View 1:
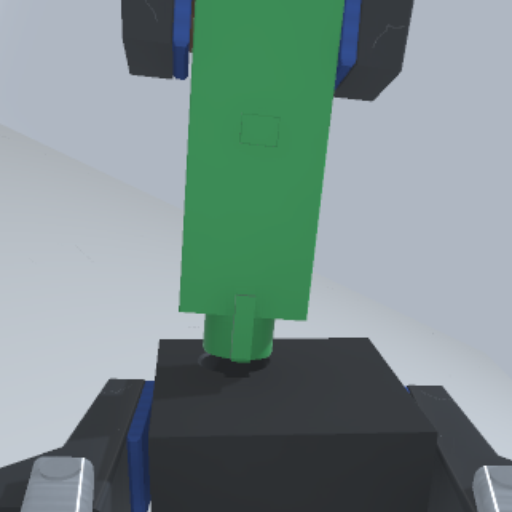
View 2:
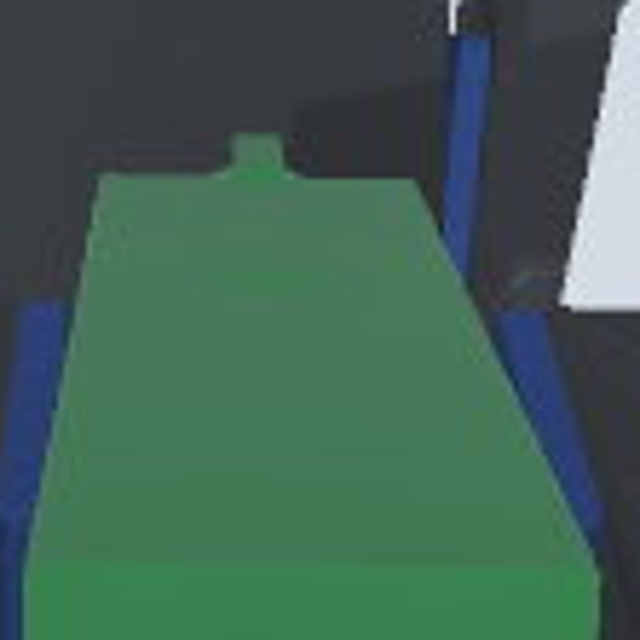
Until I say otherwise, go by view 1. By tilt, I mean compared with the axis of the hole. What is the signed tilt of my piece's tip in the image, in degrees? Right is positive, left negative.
-4.0°
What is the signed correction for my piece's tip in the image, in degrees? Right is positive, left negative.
4.0°
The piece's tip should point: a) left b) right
b
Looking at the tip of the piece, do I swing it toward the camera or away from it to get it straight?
Away
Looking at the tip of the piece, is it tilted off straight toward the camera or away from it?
Toward
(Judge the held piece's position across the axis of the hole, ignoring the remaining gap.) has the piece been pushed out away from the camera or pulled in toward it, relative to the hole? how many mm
pulled in toward the camera, 5.2 mm
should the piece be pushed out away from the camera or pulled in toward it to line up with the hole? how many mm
pushed out away from the camera, 5.2 mm
